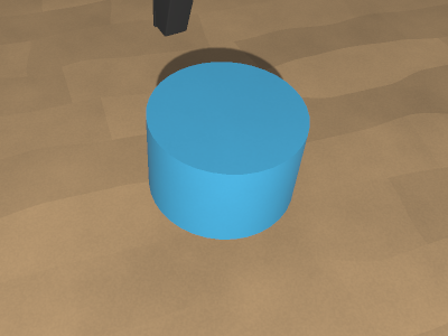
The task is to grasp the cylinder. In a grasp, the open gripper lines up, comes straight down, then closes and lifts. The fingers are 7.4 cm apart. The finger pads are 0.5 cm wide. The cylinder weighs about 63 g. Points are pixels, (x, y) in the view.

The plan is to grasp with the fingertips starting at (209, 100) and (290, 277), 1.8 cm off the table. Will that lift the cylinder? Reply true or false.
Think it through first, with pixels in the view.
Way in: a finger hits the cylinder at (205, 69).
Answer: false
